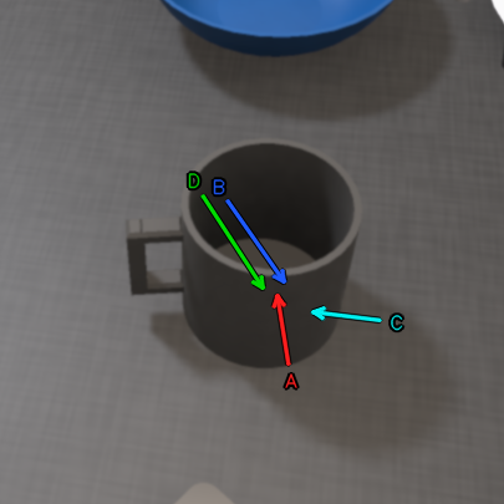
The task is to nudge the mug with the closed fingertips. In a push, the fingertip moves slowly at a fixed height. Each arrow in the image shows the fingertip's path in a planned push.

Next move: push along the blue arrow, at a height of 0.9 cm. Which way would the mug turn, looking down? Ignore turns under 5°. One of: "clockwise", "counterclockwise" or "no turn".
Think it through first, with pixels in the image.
The push goes from (227, 201) to (284, 281).
In the image, it goes mostly down.
The center of mass is at (253, 263). Projected to the push's height, it's at (250, 290).
The push's line passes right of the center of mass.
Pushing down, right of the center of mass, turns it clockwise.
Answer: clockwise
